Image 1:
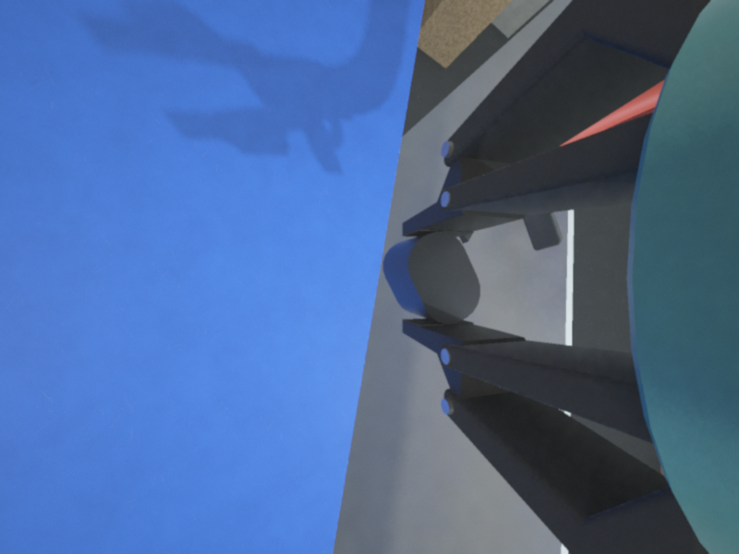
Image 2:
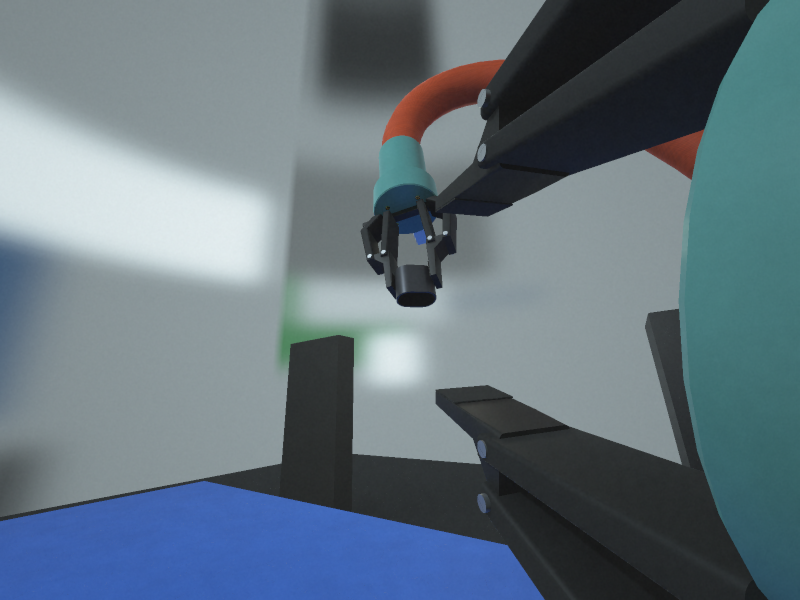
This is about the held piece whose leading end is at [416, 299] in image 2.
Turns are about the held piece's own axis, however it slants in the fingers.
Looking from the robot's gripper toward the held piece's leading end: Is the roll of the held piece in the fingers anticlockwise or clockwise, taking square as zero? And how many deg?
28° anticlockwise
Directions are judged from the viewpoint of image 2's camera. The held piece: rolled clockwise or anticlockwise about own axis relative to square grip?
clockwise
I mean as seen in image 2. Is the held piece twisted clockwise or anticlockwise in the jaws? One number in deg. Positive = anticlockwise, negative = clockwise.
-28
